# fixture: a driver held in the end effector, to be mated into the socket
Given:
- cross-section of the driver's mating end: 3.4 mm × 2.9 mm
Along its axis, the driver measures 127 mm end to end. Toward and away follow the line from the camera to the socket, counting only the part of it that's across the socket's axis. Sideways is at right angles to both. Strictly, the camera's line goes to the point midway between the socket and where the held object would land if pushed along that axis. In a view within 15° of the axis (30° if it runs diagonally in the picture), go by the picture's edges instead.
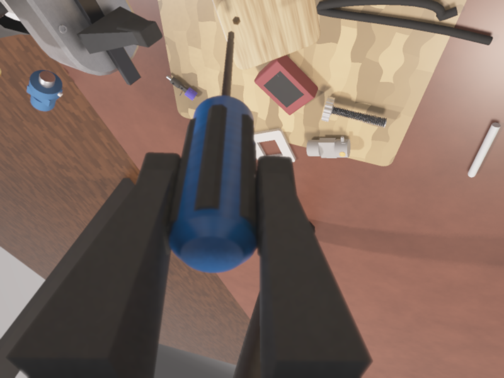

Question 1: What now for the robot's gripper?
Tilt the driver's rear end 10° right, pivoting on its tip. Twist it 20° counterclockwise, as seen from its rear end. Shift the driver 4.8 mm right and 0.9 mm toward the camera. Then guide it straight in.

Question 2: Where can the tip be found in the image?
(231, 34)

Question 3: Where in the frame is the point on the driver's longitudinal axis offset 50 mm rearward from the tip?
(226, 86)

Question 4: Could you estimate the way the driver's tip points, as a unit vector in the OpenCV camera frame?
[-0.01, -0.70, 0.72]

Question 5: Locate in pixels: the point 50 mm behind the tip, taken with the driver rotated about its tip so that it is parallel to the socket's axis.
(248, 78)

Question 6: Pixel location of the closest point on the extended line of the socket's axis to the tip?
(239, 28)

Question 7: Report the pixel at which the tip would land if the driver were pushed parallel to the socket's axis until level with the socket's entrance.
(228, 26)

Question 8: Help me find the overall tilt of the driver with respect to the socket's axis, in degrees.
10°
